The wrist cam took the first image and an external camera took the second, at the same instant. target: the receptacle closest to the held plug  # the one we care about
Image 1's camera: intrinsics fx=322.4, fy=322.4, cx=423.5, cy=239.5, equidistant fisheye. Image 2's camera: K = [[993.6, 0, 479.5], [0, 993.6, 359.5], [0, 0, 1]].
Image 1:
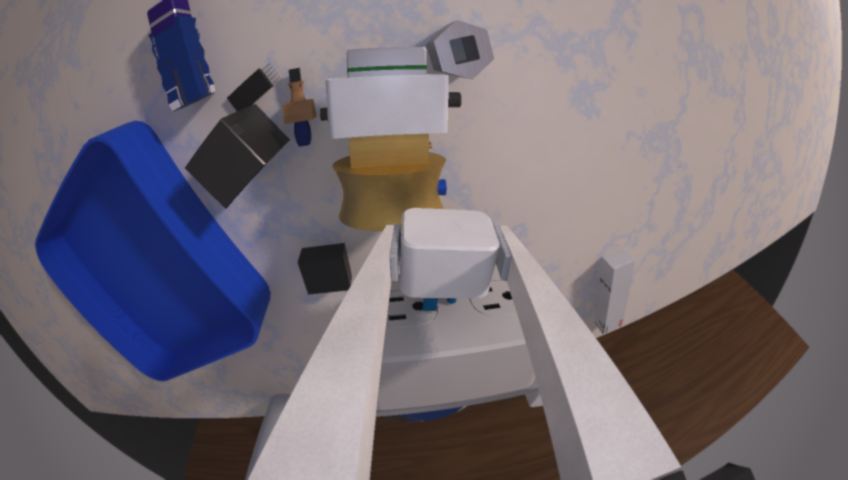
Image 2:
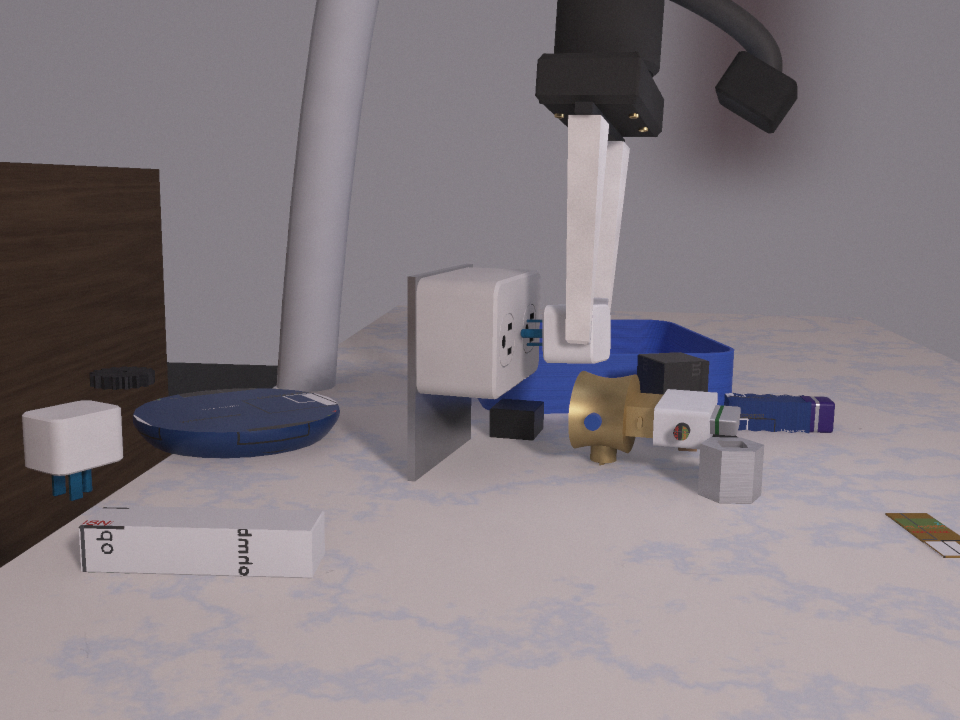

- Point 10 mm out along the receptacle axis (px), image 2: (547, 329)

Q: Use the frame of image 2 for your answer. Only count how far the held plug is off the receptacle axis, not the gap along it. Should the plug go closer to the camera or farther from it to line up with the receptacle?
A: Farther

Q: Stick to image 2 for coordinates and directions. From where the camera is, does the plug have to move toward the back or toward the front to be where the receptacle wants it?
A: back
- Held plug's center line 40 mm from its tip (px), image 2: (597, 333)
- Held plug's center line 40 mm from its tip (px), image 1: (448, 230)
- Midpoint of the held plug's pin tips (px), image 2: (525, 332)
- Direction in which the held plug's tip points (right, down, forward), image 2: [-0.93, -0.02, 0.36]
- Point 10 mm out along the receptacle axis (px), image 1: (406, 291)

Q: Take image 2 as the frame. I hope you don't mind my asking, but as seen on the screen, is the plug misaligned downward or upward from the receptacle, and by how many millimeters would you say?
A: Downward, 2.5 mm

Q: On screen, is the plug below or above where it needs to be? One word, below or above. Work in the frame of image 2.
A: below
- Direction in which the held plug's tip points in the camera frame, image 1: [-0.07, 0.83, 0.56]

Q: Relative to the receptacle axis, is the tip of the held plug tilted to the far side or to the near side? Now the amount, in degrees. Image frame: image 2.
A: Far side, 4 degrees

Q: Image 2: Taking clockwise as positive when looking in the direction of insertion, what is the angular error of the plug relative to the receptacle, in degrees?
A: 5°

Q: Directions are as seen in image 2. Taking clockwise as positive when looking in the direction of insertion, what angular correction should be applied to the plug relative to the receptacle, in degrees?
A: -5°
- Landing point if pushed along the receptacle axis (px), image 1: (439, 303)
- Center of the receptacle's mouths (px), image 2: (529, 328)
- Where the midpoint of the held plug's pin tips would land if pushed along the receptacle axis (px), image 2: (522, 332)
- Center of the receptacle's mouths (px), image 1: (406, 307)
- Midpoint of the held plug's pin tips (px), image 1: (439, 300)

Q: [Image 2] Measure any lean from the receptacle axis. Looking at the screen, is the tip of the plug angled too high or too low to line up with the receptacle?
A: Too low
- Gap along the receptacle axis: 1.7 mm
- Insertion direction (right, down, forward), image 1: [0.01, 0.85, 0.52]
